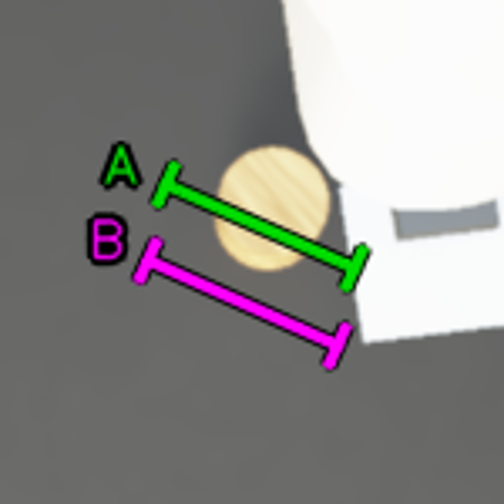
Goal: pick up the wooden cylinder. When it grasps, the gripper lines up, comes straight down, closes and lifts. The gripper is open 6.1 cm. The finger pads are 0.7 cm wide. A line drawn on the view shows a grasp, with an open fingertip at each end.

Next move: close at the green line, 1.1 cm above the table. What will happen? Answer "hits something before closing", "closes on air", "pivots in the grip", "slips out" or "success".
success
